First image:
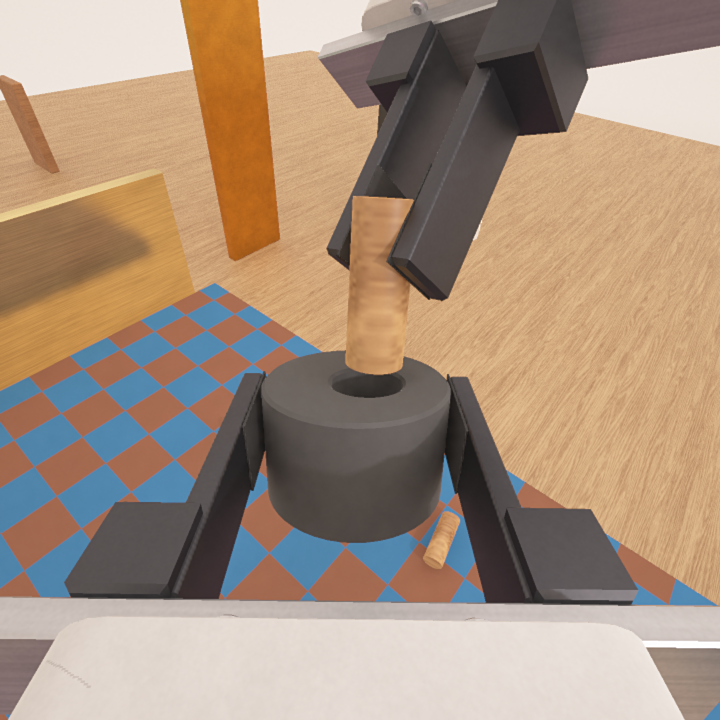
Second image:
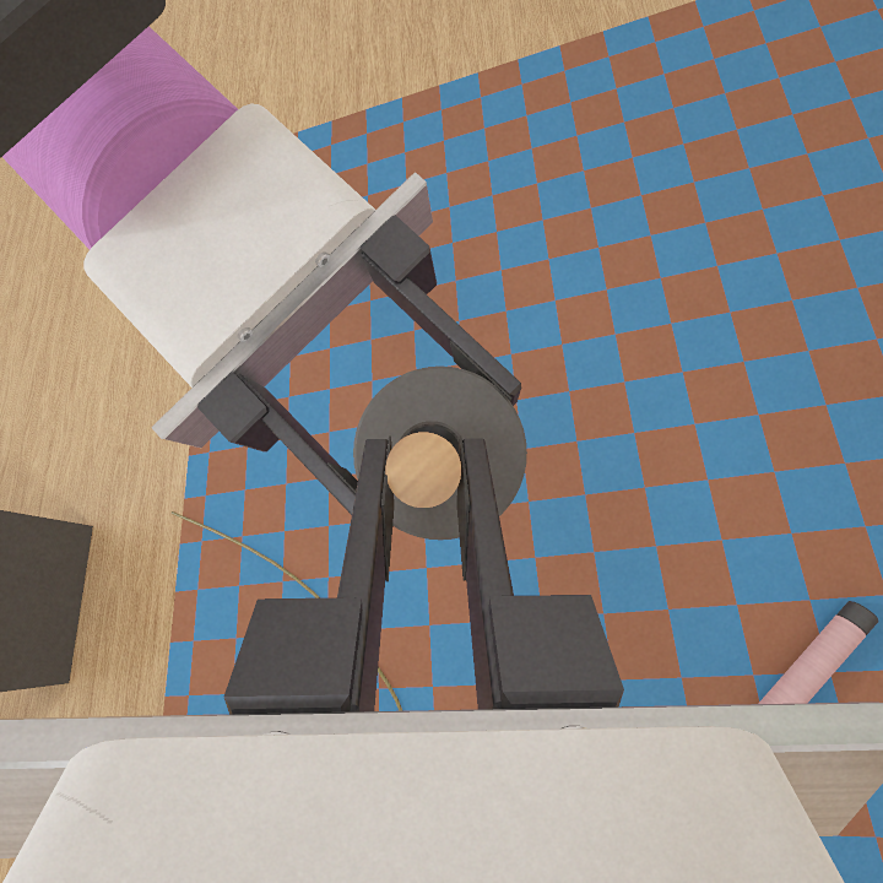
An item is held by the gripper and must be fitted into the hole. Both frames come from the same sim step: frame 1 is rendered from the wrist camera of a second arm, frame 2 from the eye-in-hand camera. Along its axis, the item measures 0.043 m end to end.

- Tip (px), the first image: [373, 362]
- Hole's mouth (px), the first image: [366, 381]
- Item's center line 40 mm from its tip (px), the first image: [384, 211]
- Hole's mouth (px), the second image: [431, 457]
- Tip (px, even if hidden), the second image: [429, 464]
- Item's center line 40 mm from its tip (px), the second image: [424, 469]
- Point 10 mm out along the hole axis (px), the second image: [431, 457]
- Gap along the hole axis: 5.0 mm
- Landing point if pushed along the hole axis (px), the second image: [429, 464]
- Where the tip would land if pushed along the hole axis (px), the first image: [373, 379]

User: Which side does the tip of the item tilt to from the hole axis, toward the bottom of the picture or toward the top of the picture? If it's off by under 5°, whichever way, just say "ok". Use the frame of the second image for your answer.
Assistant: ok

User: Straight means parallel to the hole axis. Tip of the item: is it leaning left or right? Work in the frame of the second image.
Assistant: Right.

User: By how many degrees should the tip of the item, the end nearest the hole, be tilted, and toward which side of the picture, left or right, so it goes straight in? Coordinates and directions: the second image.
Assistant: 2° to the left

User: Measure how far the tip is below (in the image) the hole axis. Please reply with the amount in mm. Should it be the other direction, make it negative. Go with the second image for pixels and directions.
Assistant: 2.1

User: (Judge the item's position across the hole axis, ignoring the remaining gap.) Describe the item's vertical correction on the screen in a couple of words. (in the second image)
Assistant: Move it up

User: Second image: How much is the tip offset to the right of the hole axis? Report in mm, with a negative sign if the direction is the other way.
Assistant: -0.5

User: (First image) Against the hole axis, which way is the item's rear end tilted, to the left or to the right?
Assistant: Right

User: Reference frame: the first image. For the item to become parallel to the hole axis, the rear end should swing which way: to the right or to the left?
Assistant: Left
